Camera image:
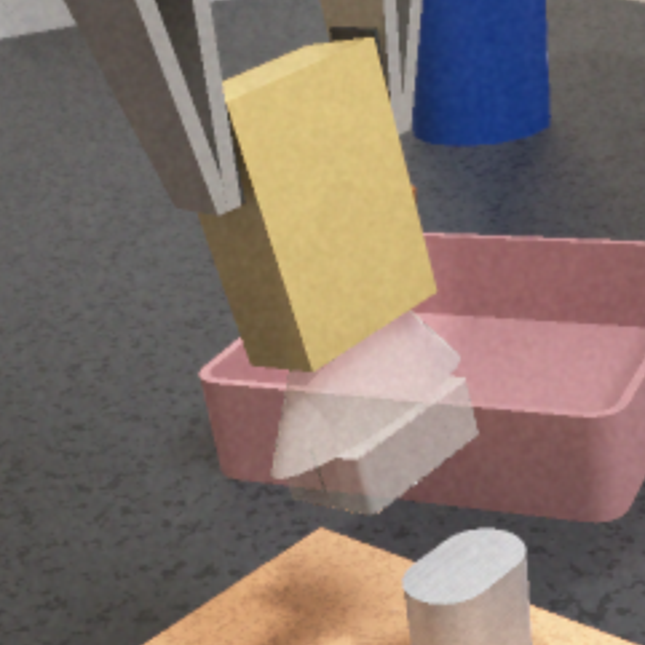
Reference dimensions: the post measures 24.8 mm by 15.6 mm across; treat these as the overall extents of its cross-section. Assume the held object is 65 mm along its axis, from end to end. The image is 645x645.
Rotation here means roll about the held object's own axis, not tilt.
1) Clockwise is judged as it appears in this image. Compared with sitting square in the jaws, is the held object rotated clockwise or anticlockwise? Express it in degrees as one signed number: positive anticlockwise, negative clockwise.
0
